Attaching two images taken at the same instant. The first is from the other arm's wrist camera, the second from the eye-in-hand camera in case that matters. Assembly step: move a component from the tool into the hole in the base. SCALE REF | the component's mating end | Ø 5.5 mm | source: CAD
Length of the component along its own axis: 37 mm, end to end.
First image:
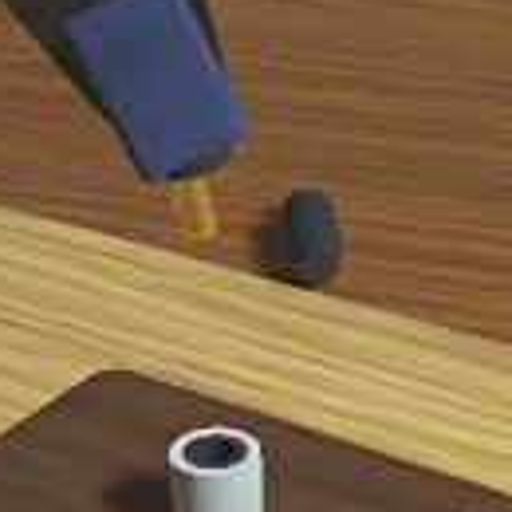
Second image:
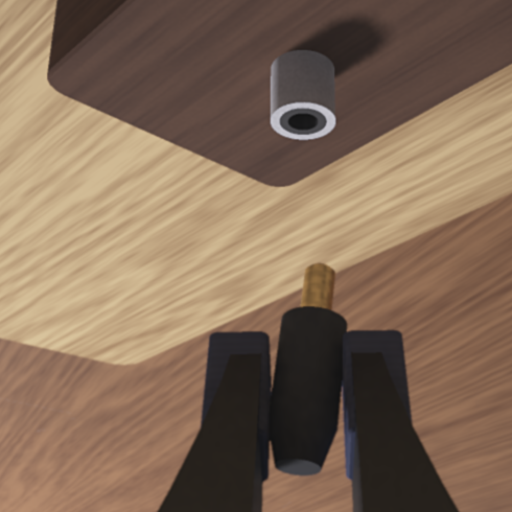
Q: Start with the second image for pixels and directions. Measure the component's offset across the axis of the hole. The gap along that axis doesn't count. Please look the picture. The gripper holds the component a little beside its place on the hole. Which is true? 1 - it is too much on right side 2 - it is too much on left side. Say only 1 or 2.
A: 1
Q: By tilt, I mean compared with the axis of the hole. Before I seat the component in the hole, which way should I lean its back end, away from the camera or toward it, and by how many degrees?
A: Away from the camera, by 7.4 degrees.
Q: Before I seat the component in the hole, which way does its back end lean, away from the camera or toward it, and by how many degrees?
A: Toward the camera, by 7.4 degrees.
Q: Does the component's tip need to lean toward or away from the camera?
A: It needs to lean toward the camera.
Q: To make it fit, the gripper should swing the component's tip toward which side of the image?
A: Left
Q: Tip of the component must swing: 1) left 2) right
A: 1
